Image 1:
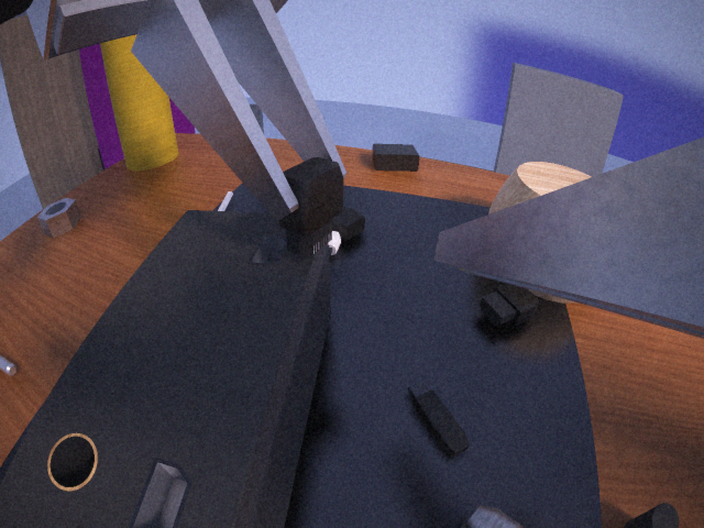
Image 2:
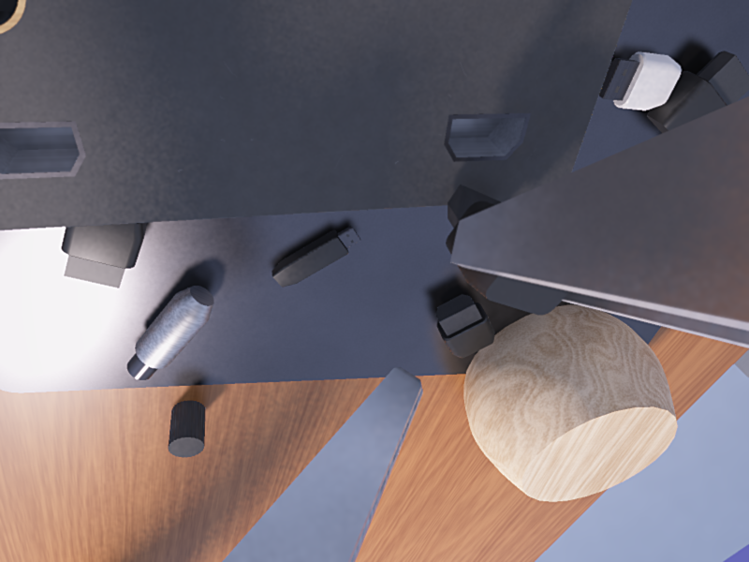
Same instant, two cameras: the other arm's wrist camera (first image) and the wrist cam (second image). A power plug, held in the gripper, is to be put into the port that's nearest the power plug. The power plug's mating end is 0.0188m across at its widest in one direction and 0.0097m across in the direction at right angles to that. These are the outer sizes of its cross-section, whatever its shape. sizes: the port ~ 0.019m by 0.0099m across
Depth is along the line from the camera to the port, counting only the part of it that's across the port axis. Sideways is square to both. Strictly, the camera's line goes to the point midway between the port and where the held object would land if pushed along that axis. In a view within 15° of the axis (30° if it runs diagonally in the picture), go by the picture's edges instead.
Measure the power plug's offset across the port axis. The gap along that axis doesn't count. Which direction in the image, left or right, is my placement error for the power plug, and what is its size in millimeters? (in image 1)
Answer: Right, 17 mm

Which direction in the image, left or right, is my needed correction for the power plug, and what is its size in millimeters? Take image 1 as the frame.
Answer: Left, 17 mm

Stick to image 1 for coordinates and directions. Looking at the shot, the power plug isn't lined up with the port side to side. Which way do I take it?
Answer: Left

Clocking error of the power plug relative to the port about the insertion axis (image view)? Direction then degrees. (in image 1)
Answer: CW 25 deg

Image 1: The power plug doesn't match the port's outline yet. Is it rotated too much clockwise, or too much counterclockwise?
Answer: It's rotated too much clockwise.

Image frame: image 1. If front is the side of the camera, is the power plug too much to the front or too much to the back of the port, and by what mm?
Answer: Too much to the front, 6 mm.

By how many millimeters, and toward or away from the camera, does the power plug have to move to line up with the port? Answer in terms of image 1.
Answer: 6 mm away from the camera.

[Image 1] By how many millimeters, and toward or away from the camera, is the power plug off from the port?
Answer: 6 mm toward the camera.
